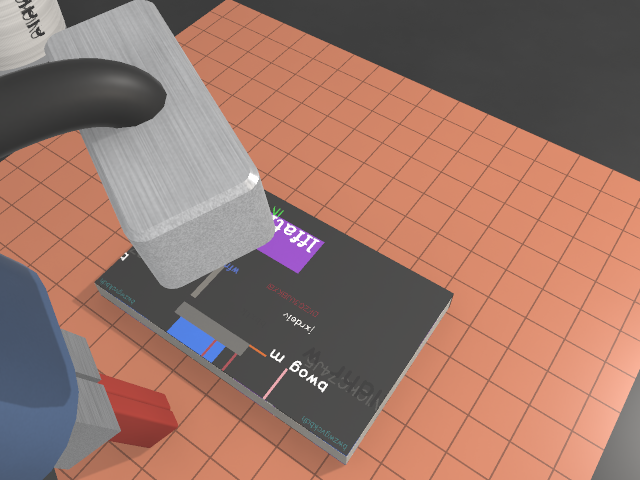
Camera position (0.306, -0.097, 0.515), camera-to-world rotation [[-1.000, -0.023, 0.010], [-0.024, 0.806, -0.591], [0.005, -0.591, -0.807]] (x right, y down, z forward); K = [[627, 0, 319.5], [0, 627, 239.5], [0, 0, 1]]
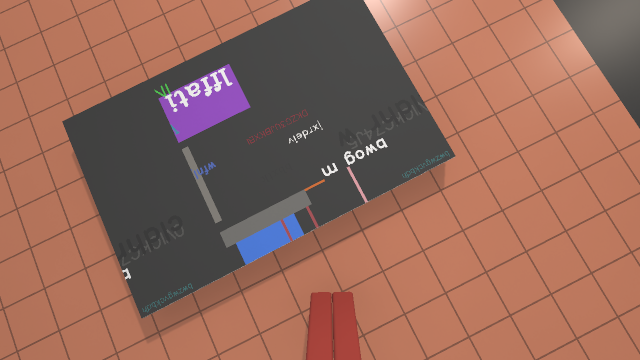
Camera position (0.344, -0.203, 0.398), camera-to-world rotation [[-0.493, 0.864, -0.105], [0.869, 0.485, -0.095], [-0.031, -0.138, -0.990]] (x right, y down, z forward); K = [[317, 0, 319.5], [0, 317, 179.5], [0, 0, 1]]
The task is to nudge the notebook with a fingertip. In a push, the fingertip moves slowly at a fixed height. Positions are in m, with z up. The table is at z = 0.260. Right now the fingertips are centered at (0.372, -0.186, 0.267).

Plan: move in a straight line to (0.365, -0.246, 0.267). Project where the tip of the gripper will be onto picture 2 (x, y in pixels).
(216, 215)

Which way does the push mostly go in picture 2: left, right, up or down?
left

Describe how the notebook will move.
It slides, and turns clockwise by about 20° (seen from above).

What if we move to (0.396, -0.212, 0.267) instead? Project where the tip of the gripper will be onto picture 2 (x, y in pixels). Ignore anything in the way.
(246, 327)
